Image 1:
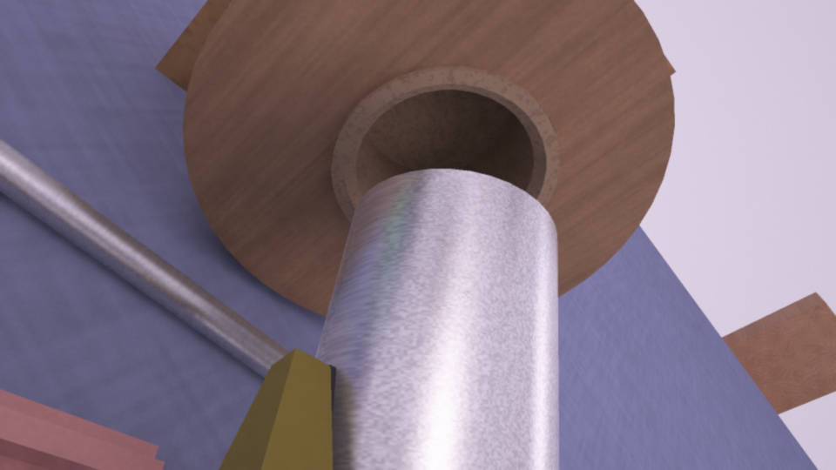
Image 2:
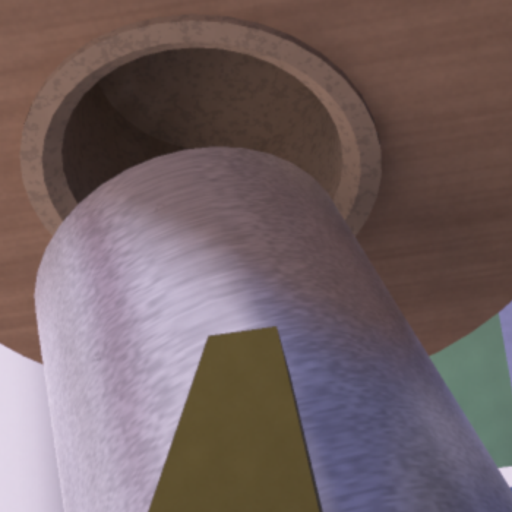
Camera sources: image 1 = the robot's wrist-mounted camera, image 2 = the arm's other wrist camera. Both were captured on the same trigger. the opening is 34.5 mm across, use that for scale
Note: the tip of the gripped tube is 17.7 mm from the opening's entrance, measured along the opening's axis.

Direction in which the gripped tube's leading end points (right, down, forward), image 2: [-0.31, -0.54, 0.79]
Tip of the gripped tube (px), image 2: [197, 282]
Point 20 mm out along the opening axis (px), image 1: [454, 247]
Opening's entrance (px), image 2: [203, 177]
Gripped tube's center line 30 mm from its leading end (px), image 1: [429, 417]
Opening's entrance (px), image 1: [445, 177]
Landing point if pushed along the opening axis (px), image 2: [204, 177]
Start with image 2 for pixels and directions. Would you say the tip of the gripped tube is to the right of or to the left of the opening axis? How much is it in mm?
0 mm
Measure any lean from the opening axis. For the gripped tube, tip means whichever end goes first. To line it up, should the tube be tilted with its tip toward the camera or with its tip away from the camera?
Tilt it 7° with its tip toward the camera.
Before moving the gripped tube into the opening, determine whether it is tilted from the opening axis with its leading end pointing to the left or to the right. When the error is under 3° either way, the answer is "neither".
Left
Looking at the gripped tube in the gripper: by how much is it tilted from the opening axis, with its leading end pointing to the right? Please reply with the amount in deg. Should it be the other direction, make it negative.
-15
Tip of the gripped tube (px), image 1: [453, 238]
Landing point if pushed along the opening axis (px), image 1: [445, 177]
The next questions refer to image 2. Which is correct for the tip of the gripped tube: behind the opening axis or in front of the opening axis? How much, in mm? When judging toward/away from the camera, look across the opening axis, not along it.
0 mm
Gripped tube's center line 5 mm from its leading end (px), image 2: [209, 313]
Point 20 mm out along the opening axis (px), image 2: [195, 298]
